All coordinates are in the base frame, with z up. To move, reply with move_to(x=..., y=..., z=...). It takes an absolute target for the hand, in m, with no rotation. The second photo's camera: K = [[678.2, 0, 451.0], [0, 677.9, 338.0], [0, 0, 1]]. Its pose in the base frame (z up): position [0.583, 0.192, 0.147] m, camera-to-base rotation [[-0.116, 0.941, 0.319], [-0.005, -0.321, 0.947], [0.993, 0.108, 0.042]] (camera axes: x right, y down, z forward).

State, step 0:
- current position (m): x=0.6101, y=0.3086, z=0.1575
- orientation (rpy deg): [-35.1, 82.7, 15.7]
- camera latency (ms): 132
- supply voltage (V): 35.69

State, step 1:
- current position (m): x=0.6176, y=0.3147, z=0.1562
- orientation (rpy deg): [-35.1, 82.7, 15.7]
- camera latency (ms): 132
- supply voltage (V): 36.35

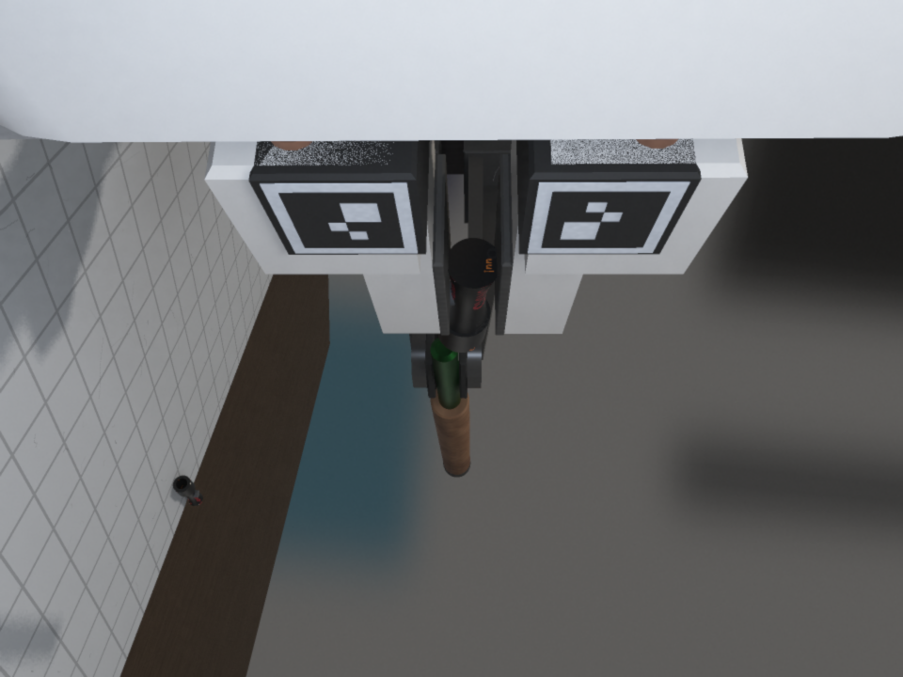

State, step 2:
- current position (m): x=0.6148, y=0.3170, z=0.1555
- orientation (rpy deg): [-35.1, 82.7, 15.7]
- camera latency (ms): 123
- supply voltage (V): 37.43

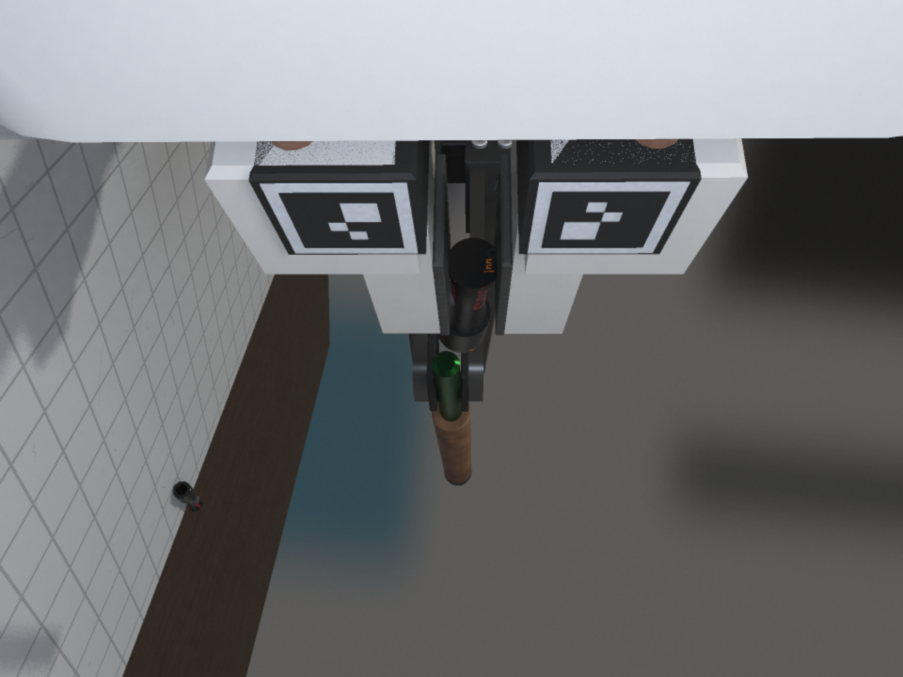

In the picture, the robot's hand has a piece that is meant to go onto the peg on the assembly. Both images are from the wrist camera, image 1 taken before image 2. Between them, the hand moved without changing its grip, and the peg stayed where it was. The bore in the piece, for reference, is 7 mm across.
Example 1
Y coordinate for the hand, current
0.3170
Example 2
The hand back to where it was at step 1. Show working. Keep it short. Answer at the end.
Now at x=0.6148, y=0.3170, z=0.1555
Move by x=0.0028, y=-0.0023, z=0.0007
x: 0.6148 + 0.0028 = 0.6176
y: 0.3170 - 0.0023 = 0.3147
z: 0.1555 + 0.0007 = 0.1562
=> move_to(x=0.6176, y=0.3147, z=0.1562)
